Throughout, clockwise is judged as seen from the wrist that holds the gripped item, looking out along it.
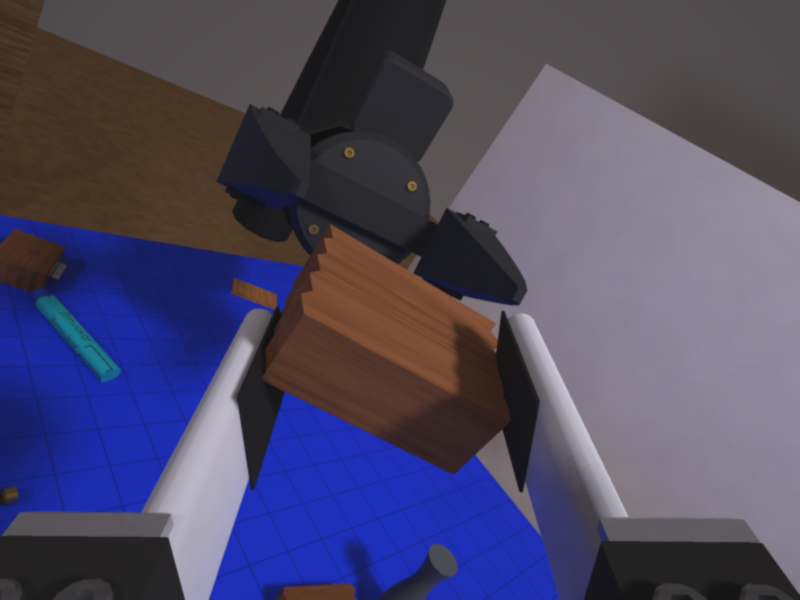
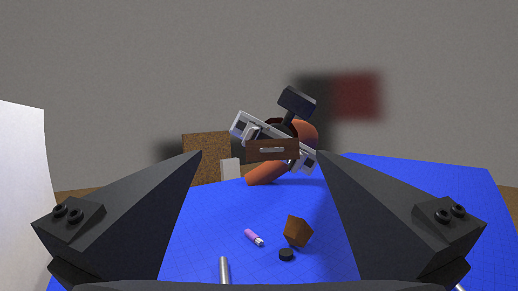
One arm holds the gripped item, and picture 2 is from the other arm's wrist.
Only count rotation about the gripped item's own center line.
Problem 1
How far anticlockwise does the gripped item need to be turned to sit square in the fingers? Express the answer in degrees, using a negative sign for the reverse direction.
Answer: 32
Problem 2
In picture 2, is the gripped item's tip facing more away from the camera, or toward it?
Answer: toward
